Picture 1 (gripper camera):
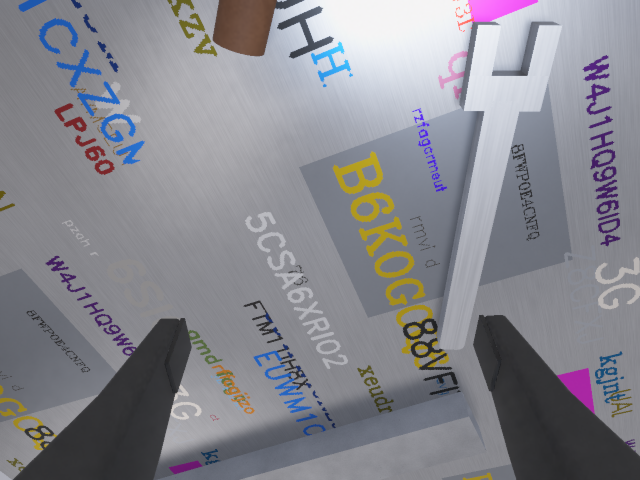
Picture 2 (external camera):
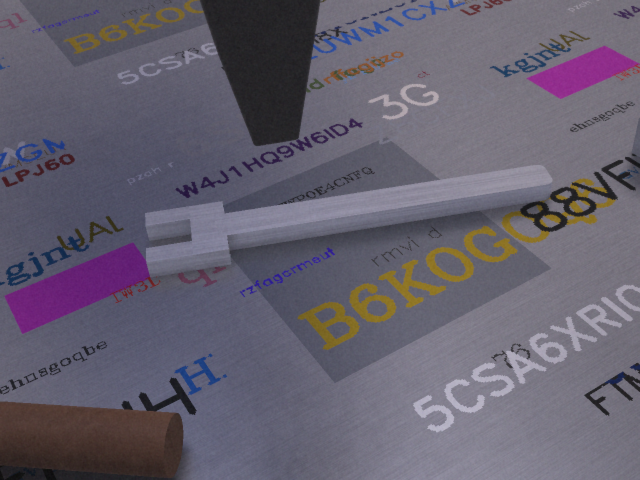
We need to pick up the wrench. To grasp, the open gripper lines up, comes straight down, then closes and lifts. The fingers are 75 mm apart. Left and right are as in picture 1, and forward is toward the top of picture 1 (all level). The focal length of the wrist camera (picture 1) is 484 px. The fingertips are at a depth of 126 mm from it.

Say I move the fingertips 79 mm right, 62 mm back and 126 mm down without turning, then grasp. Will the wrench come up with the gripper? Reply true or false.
true

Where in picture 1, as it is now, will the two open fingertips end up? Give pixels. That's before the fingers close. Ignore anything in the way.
(403, 254) and (540, 252)

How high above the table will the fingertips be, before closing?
6 mm

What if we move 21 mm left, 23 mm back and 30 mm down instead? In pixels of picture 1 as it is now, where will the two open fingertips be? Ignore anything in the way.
(159, 319) and (379, 317)
